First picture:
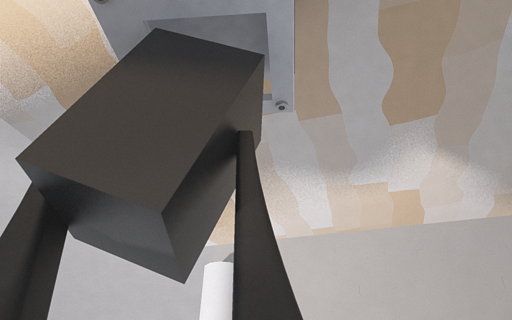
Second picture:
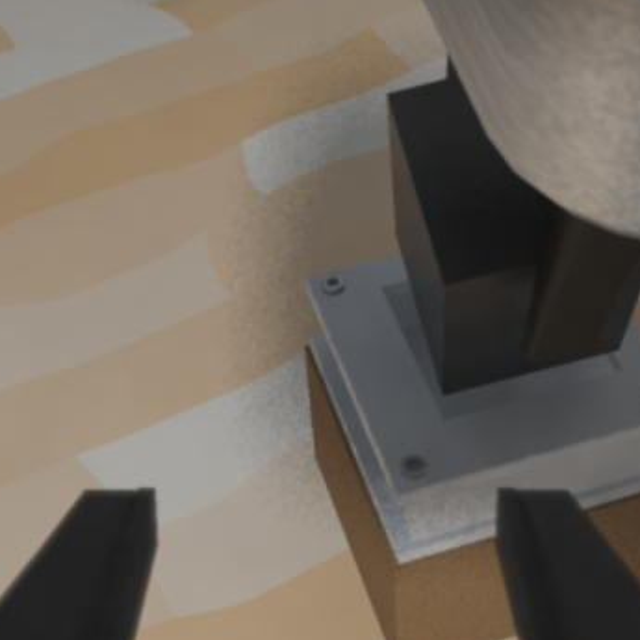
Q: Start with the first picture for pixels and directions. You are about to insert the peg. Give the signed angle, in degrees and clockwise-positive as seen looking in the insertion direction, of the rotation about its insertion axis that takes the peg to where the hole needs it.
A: -5°
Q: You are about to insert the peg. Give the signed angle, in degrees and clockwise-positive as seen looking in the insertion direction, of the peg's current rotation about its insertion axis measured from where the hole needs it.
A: +5°
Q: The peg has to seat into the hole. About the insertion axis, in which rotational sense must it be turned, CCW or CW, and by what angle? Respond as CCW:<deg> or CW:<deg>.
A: CCW:5
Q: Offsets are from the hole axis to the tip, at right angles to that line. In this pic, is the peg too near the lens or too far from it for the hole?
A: Too far
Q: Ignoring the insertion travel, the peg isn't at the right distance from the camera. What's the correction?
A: Bring it closer to the camera.
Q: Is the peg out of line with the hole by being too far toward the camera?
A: No
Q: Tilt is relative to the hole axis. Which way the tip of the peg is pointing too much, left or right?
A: It points too much to the right.
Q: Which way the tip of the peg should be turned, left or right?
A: It should be turned to the left.
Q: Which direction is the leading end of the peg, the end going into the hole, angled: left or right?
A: right
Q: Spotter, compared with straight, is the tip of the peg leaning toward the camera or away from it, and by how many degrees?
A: Away from the camera, 3°
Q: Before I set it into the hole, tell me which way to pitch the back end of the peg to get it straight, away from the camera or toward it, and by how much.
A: Away from the camera by 3°
